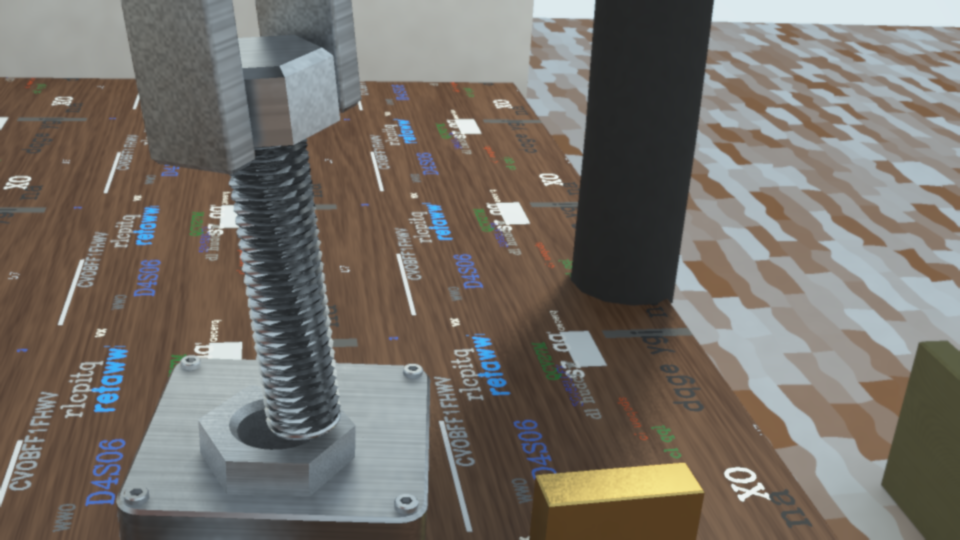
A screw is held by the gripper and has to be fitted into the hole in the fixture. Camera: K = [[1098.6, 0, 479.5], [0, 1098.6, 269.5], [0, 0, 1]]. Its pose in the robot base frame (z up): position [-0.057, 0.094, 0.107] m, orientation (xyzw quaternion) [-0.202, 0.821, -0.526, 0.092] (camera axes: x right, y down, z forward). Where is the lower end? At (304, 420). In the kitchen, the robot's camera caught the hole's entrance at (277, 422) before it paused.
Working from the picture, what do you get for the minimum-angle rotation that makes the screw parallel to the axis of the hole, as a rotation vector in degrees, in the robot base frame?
[3, -5, 0]
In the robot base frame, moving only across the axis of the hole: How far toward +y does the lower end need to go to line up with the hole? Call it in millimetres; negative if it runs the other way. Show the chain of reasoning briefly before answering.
Move to the right ≈ -7.3 mm, along [-0.82, -0.57, 0.00]
Move further from the camera ≈ 3.0 mm, along [0.57, -0.82, 0.00]
y: -7.3 × -0.57 + 3.0 × -0.82 = 1.7 mm
Answer: 1.7
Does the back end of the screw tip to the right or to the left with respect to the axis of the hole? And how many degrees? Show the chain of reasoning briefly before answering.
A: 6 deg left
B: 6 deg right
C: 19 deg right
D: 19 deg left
Lower end at (304, 420)
50 mm back along its center line: (280, 250)
If it were straight, that would be at (303, 249)
The difference has a component of 22.7 px to the left
At about 4.13 px/mm, that's 22.7 / 4.13 = 5.5 mm
Its back end leans asin(5.5 / 50) = 6° that way, so its lower end points to the right
Answer: A
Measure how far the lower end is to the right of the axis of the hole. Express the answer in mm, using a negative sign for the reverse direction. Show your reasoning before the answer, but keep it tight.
Lower end at (304, 420), hole at (277, 422)
Gap along the axis ≈ 2.2 mm
Pushed straight in, it lands at (304, 427)
Its miss has a component of 27.7 px to the right
Scale that way ≈ 3.8 px/mm
Offset = 27.7 / 3.8 = 7.3 mm
Answer: 7.3
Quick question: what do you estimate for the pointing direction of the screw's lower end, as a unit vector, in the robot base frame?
[-0.09, -0.06, -0.99]
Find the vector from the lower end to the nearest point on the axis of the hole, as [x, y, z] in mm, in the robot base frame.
[7.7, 1.7, 0.0]
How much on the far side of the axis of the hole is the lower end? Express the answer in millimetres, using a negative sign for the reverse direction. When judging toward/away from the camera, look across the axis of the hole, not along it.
-3.0
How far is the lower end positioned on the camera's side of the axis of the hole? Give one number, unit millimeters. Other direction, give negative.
3.0
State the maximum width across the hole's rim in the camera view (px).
80
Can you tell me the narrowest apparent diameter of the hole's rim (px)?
44
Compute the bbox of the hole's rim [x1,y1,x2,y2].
[236, 401, 317, 445]
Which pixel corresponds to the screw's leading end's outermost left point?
(270, 425)
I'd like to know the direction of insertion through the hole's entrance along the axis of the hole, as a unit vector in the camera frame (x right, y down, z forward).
[-0.06, 0.90, 0.43]
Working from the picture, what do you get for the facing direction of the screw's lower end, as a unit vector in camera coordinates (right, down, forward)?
[0.05, 0.90, 0.44]
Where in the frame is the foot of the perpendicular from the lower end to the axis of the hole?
(277, 415)
